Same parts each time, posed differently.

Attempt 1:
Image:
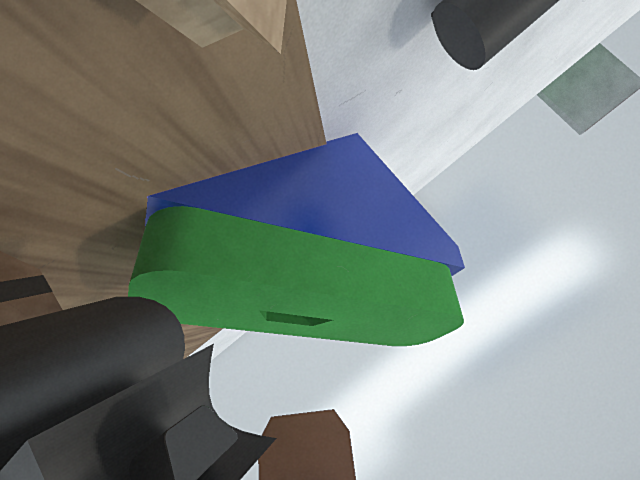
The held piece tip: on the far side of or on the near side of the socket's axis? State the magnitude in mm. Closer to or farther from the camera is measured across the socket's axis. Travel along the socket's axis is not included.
0.7 mm to the far side
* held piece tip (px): (303, 413)
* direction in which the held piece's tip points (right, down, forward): [-0.10, -0.84, 0.54]

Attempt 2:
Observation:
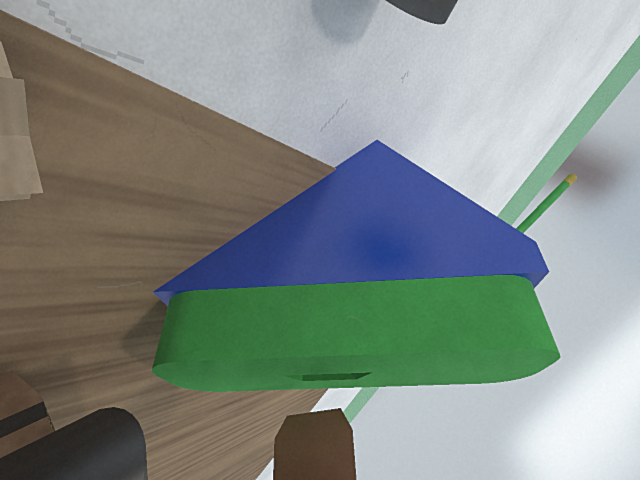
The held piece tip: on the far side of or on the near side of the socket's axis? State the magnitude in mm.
4.3 mm to the far side
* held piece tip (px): (316, 413)
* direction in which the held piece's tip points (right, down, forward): [-0.03, -0.80, 0.60]

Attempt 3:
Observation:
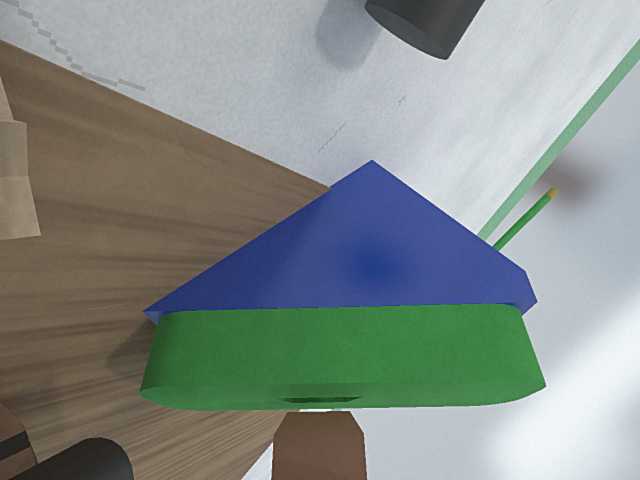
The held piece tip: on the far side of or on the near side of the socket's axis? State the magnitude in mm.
0.0 mm
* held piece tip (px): (318, 412)
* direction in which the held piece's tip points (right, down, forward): [-0.01, -0.82, 0.57]

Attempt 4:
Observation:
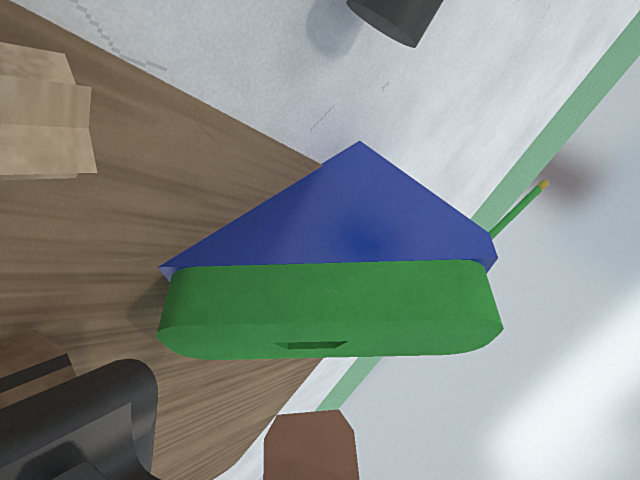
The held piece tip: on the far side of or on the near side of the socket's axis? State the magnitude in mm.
5.7 mm to the near side
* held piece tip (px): (308, 413)
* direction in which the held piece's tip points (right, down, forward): [-0.07, -0.82, 0.57]

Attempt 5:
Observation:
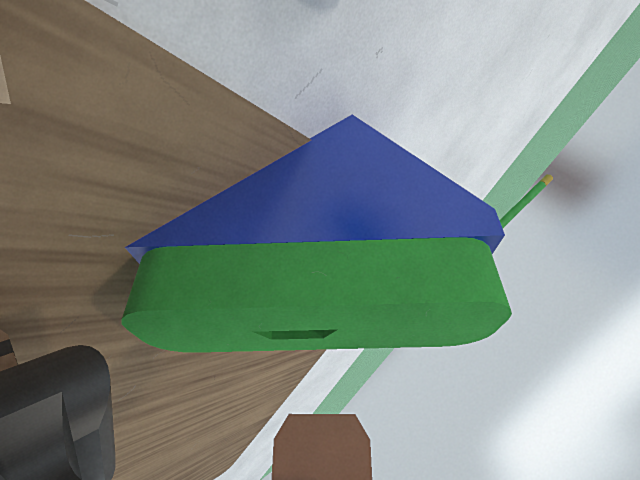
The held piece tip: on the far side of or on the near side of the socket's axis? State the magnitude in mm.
0.2 mm to the near side
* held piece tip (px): (322, 413)
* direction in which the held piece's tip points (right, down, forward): [0.01, -0.90, 0.44]
